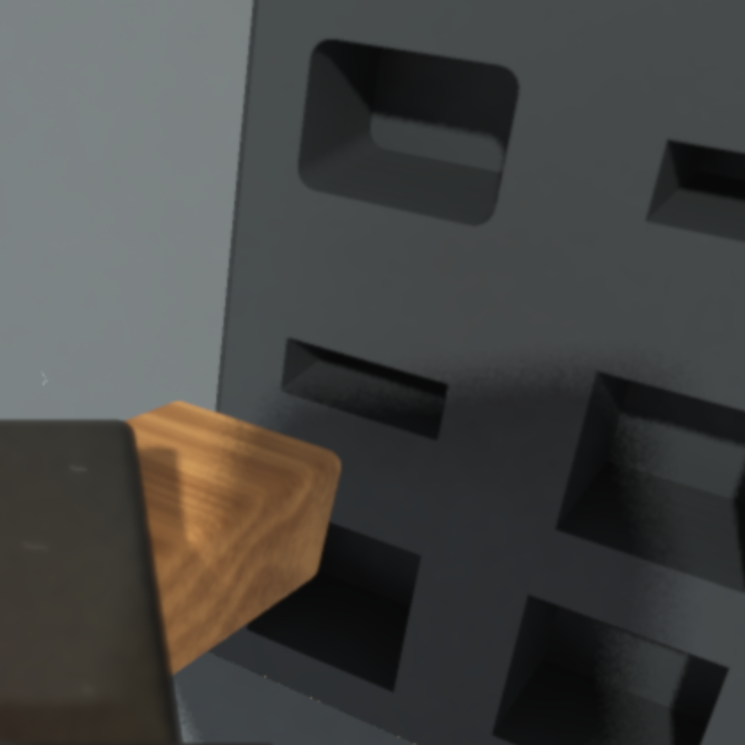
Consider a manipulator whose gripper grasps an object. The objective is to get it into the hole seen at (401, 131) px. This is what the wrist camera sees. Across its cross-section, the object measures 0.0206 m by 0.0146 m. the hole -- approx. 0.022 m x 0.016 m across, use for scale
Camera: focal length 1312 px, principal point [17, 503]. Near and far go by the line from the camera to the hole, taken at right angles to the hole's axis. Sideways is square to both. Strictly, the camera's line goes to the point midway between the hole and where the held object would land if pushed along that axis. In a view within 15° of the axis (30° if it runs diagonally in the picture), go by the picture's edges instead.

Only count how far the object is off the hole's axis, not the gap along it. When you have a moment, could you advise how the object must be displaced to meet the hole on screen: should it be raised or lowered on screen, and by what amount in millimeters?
Raised, 20.5 mm
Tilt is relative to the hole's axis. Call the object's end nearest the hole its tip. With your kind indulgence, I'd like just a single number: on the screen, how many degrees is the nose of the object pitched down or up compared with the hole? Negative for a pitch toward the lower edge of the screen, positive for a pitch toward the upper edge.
-7°
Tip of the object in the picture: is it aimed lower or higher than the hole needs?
lower
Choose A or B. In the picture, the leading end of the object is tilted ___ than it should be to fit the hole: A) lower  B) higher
A
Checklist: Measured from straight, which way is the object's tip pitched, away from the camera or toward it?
The tip is pitched 8° away from the camera.
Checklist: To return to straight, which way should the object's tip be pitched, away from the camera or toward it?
The tip should be pitched 8° toward the camera.
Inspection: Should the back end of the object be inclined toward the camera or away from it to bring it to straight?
The back end should be inclined 8° away from the camera.
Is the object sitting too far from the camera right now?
Yes
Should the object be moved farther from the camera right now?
No
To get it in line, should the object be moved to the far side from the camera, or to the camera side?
To the camera side, 27.5 mm.
